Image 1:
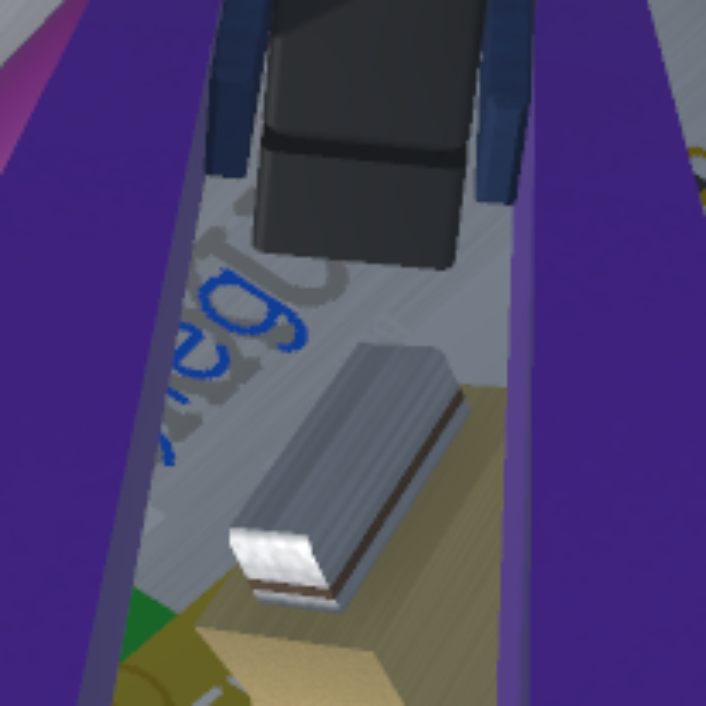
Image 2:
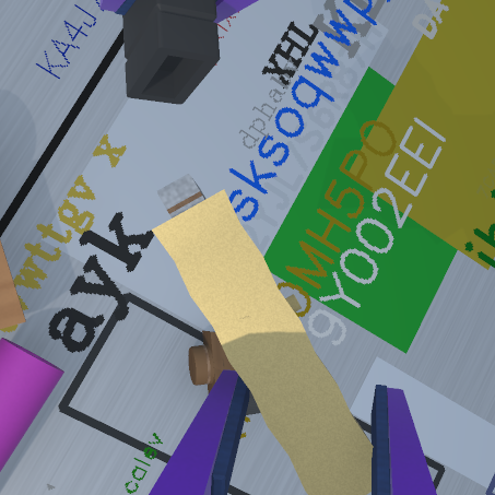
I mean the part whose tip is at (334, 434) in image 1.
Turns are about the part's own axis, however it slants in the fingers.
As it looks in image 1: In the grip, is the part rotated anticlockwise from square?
yes
